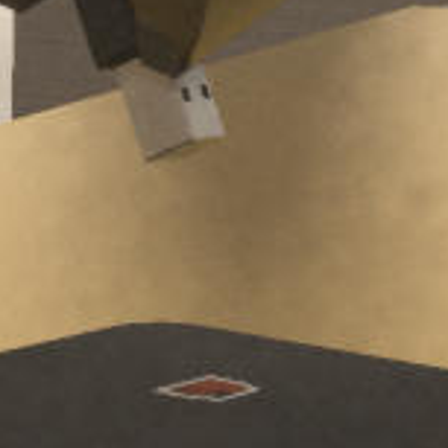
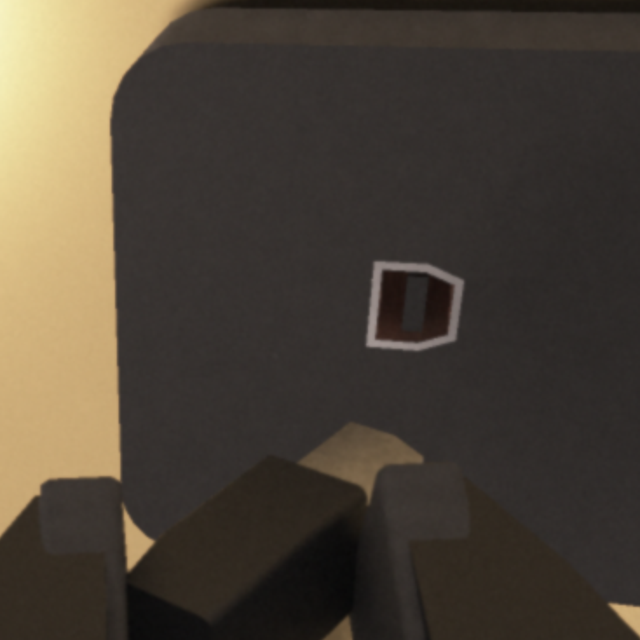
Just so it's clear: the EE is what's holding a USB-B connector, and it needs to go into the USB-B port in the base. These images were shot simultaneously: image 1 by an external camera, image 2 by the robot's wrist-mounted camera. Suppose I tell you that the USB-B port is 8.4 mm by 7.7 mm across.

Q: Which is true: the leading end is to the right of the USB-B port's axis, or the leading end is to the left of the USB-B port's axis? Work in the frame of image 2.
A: Left

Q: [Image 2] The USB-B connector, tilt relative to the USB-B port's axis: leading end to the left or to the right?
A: Right

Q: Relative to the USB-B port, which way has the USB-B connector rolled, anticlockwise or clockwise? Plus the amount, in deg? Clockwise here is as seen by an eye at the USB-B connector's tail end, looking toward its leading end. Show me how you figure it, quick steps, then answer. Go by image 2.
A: Across its leading end, its midline runs from [349, 458] to [421, 482]
Matched to the USB-B port, that would run from [349, 458] to [421, 483]
So it's rolled about 1° anticlockwise
Answer: 1° anticlockwise

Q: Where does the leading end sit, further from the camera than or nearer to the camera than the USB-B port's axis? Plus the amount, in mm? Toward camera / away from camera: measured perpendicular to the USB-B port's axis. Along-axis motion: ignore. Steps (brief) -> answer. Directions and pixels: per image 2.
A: Image 2: leading end at [384, 470], USB-B port at [414, 307]
Image 1: leading end at [188, 149], USB-B port at [210, 389]
Let g be the gap along the axis, d the offset away from image 2's camera, and s the offset to the right in image 2
s ≈ -1.1 mm
In image 2 it looks 14.7 mm out along the axis: 0.42 g + 0.91 d + 0.01 s = 14.7
In image 1 it looks 27.8 mm out along the axis: 0.97 g - 0.17 d - 0.15 s = 27.8
Solving: g = 29.0 mm, d = 2.8 mm
Answer: 2.8 mm further
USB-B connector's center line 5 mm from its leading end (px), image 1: [175, 109]
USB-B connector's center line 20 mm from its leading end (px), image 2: [261, 574]
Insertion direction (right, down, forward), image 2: [0.26, -0.54, 0.80]
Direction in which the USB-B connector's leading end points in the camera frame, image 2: [0.65, -0.43, 0.62]
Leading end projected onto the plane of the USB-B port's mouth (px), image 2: [401, 331]
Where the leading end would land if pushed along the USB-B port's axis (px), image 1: [187, 392]

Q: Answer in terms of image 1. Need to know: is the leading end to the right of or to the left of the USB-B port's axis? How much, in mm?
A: 2.8 mm left

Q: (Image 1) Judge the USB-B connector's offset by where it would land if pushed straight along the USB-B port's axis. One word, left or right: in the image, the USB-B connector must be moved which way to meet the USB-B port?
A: right
